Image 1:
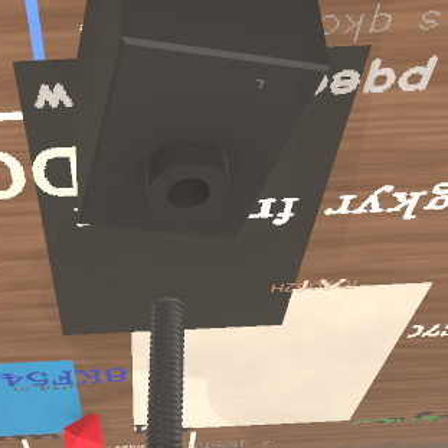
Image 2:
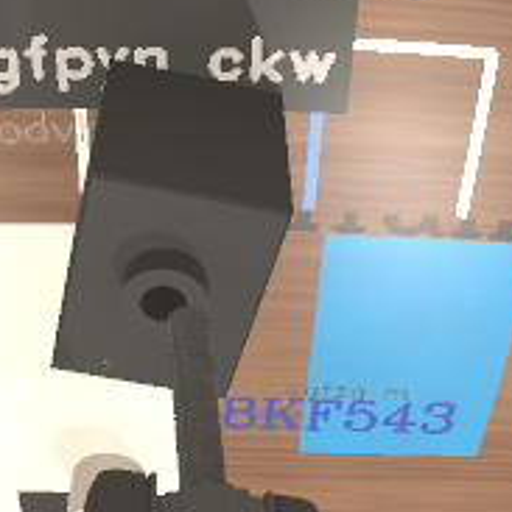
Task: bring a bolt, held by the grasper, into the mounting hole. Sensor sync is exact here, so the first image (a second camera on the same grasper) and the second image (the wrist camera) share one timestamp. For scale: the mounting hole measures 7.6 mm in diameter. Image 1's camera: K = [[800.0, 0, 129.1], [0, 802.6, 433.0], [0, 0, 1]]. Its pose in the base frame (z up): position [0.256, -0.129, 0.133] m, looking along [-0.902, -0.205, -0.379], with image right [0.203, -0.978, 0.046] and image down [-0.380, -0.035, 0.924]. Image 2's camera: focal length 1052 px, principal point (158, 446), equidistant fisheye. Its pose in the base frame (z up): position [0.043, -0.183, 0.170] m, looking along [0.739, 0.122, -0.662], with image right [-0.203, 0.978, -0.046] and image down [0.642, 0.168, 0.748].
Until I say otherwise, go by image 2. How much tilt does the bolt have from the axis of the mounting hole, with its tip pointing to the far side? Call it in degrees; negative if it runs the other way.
-1

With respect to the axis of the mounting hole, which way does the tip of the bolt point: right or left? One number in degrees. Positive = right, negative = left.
-5

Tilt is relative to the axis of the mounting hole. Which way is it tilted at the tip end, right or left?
left

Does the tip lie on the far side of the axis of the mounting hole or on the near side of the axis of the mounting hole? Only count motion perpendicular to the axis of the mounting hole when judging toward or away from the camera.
Near side

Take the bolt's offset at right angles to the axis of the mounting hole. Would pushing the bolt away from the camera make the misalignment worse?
No
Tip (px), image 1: (168, 305)
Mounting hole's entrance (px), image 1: (188, 193)
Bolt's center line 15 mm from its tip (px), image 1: (166, 381)
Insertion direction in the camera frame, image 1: [-0.05, -0.92, 0.38]
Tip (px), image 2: (187, 319)
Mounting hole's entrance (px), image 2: (163, 304)
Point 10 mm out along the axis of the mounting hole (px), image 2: (160, 346)
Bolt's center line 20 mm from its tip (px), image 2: (197, 426)
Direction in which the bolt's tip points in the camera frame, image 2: [-0.04, -0.77, 0.64]
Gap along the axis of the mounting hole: 15 mm
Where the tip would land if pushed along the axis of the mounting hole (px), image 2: (190, 252)
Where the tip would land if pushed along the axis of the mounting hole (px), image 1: (162, 232)

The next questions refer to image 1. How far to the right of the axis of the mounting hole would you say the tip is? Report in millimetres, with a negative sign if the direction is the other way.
-5

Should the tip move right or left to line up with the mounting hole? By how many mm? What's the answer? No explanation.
5 mm right
